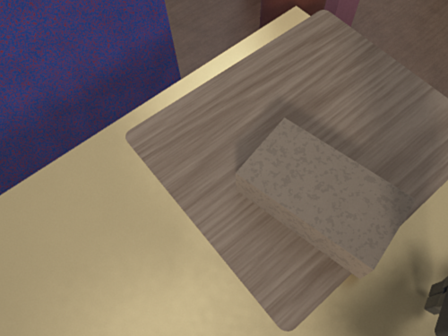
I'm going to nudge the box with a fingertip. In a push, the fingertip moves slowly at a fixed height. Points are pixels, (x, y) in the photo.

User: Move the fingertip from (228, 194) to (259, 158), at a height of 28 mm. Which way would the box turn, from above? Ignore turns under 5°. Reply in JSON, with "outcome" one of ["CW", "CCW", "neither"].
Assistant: {"outcome": "CW"}
